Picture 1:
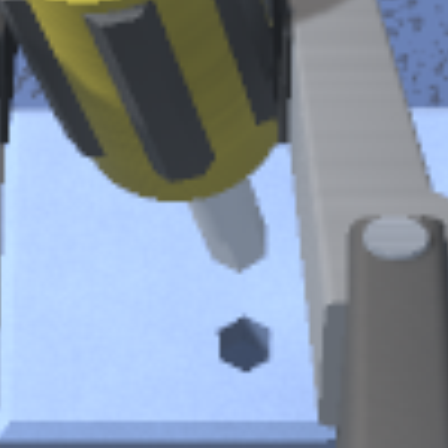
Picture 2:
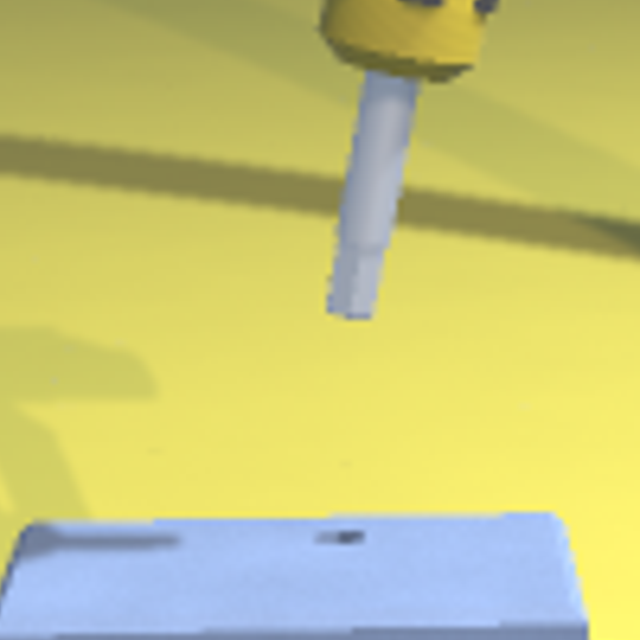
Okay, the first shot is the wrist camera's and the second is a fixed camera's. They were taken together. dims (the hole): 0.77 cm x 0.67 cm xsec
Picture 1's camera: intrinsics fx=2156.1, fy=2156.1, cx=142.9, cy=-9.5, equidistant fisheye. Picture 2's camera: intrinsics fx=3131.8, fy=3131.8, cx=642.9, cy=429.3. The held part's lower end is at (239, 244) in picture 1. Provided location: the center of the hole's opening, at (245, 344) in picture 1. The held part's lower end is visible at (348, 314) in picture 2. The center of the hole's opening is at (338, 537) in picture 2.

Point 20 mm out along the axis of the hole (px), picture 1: (252, 284)
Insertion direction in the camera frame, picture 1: [0.00, 0.50, 0.87]
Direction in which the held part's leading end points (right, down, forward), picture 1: [0.19, 0.49, 0.85]
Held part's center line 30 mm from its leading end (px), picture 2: (390, 90)
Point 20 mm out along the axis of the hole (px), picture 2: (335, 391)
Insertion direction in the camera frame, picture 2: [-0.01, 0.97, 0.25]
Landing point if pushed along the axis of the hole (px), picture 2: (352, 538)
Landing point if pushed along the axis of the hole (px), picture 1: (230, 340)

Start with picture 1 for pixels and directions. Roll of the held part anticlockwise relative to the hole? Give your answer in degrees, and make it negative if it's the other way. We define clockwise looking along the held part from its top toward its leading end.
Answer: 0

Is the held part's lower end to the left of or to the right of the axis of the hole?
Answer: Left

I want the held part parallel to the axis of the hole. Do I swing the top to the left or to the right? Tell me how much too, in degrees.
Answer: Right, 11°

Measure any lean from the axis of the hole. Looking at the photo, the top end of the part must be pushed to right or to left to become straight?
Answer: right

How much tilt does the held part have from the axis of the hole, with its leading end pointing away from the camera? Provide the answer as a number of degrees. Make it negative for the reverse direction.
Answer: 2

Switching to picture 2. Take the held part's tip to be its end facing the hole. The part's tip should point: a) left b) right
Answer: b

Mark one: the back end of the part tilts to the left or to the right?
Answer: right
